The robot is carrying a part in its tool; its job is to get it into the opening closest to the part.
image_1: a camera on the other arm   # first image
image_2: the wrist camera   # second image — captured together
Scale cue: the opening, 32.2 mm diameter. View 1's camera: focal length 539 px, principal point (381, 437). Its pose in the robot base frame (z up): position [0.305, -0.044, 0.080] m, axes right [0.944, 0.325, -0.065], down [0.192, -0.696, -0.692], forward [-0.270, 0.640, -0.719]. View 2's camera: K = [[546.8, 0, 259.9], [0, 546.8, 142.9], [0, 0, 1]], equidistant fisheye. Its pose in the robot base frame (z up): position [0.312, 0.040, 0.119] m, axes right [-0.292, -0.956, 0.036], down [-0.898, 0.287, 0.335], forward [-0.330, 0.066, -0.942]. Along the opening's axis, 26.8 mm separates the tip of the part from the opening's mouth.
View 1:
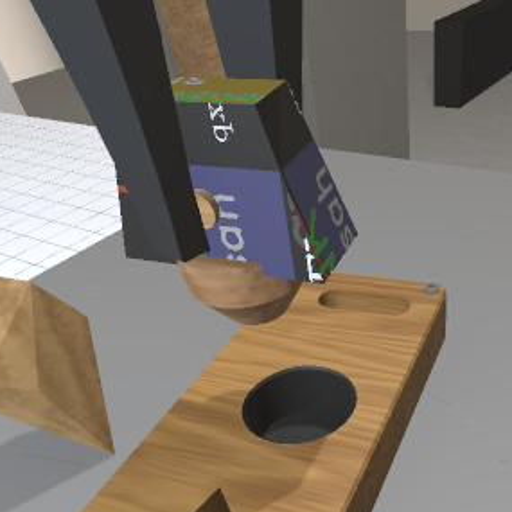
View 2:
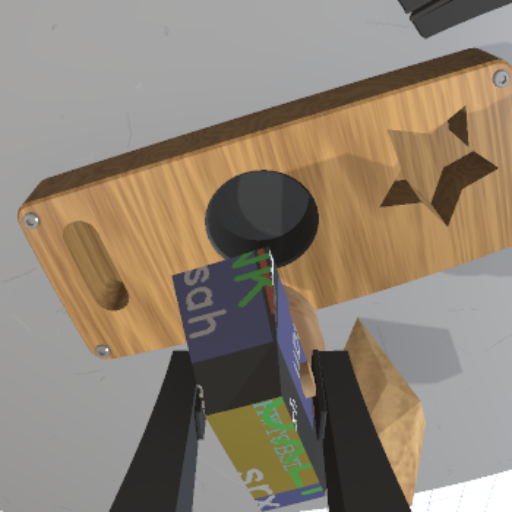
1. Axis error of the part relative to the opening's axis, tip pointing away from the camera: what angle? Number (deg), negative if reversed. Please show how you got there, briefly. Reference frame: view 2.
If it were straight, the part would be seen about 37° from end-on
It's seen about 36° from end-on
Its back end leans 37 - 36 = 1° toward the camera, so its tip points away from the camera
=> 1
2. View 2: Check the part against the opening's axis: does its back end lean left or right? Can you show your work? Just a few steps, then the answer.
Tip at (252, 309)
50 mm back along its center line: (270, 455)
If it were straight, that would be at (258, 460)
The difference has a component of 12.0 px right
At about 5.26 px/mm, that's 12.0 / 5.26 = 2.3 mm
Its back end leans asin(2.3 / 50) = 3° that way, so its tip points left
=> Right
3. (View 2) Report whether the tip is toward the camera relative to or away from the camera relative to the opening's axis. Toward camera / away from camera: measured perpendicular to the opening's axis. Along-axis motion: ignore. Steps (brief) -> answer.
View 2: tip at (252, 309), opening at (262, 222)
View 1: tip at (259, 305), opening at (299, 402)
Let g be the gap along the axis, d the offset away from view 2's camera, and s the offset to the right in view 2
s ≈ -4.2 mm
In view 2 it looks 22.7 mm out along the axis: 0.47 g + 0.88 d + 0.02 s = 22.7
In view 1 it looks 27.7 mm out along the axis: 0.76 g + 0.49 d - 0.44 s = 27.7
Solving: g = 26.4 mm, d = 11.8 mm
=> Away
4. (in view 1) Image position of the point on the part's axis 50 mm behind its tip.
(198, 97)
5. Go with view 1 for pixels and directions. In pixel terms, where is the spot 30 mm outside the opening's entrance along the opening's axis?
(278, 314)
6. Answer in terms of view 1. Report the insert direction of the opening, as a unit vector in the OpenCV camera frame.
[0.07, 0.69, 0.72]
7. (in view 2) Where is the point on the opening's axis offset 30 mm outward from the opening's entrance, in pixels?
(266, 278)
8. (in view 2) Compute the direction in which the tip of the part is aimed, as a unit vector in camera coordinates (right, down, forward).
[-0.08, -0.31, 0.95]
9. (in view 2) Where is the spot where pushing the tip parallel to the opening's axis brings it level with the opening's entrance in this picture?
(250, 256)
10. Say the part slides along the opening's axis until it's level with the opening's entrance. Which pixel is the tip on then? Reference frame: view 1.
(279, 381)
